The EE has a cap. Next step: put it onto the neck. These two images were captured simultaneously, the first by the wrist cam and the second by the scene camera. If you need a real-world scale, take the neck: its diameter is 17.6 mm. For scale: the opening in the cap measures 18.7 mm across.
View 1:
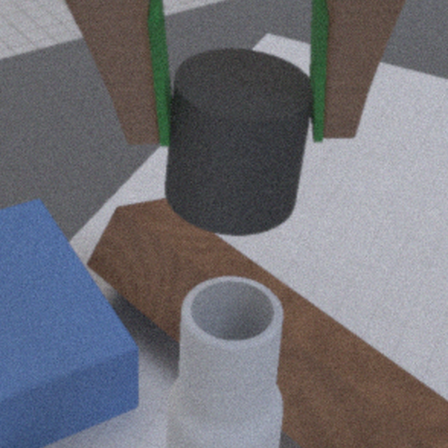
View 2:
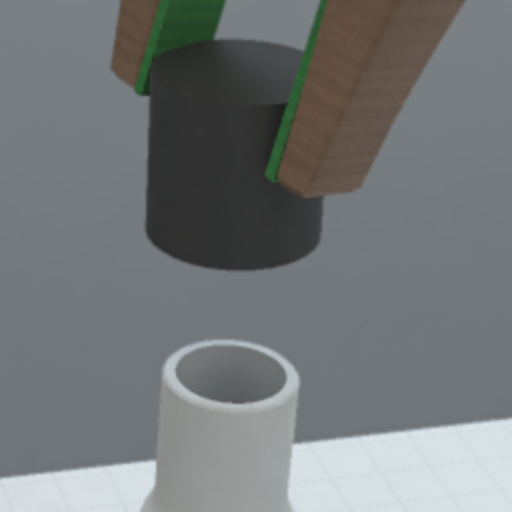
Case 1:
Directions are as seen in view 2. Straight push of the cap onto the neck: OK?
No. Tilt the cap's upper end 2.2° toward the viewer, pivoting on its lower end. Shift the cap 1.3 mm to the right and 3.5 mm away from the viewer. Then guide it straight on.
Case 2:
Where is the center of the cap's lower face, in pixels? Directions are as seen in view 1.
(230, 194)
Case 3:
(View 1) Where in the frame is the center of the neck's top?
(232, 309)
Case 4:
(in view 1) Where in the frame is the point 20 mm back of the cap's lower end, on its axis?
(243, 90)
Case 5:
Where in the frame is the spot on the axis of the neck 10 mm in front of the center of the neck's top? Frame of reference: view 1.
(235, 265)
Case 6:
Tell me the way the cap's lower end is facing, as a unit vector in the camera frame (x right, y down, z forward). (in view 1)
[-0.12, 0.87, 0.48]
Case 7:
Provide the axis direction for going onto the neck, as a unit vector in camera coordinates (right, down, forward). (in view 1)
[-0.06, 0.88, 0.48]
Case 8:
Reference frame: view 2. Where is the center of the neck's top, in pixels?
(231, 373)
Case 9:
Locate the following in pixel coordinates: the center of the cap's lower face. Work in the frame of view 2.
(232, 232)
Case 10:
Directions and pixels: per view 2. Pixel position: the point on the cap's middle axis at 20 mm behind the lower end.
(240, 82)
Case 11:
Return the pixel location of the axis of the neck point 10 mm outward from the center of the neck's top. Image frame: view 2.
(236, 305)
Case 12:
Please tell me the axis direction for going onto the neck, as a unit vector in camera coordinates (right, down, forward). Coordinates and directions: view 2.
[-0.07, 0.92, 0.40]
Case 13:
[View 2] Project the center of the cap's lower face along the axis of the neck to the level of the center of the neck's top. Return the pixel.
(219, 387)
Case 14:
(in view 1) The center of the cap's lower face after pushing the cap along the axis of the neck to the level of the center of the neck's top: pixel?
(223, 295)
